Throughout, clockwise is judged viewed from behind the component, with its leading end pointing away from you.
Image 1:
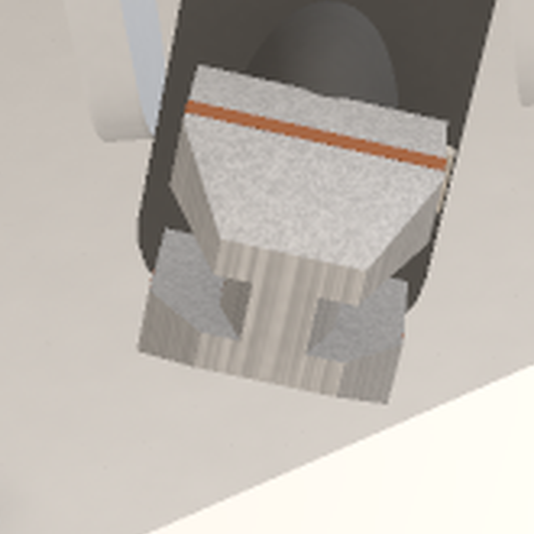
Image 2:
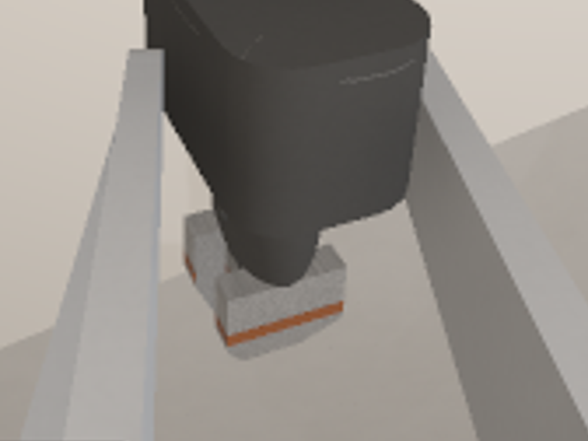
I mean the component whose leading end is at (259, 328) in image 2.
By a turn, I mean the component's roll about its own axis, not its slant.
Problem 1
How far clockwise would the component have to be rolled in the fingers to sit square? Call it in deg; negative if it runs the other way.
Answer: +20

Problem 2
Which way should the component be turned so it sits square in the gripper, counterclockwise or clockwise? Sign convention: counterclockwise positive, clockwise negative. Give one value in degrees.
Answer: -20

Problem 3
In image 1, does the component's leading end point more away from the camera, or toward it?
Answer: Toward
